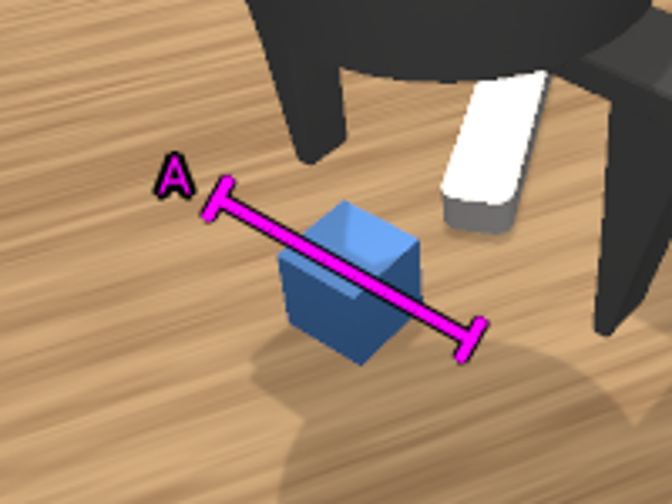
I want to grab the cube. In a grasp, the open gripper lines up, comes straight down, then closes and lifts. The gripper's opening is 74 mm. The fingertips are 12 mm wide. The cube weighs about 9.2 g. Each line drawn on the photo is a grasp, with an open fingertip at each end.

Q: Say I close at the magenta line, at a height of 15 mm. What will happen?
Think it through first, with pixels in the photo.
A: Open fingertips: (217, 198) and (470, 339)
Way in: clear.
The fingers overlap it by 7 mm from their tips.
Width at the pads: 20 mm
Once gripped, the pads press on it head-on.
Weight: about 9.2 g
Center of mass: (352, 281), 1 mm horizontally from the middle of where it's gripped
The pads can hold that.
Answer: It's held firmly, and lifts cleanly.
